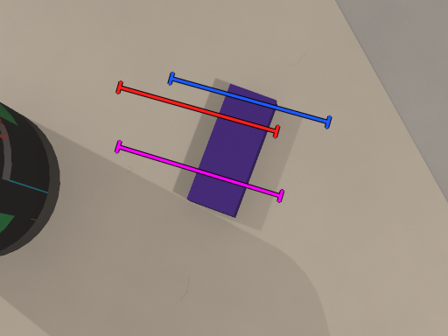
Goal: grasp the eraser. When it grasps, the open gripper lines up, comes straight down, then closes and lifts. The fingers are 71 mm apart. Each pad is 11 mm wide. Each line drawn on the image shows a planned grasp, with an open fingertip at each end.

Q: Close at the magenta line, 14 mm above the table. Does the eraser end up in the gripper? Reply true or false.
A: false
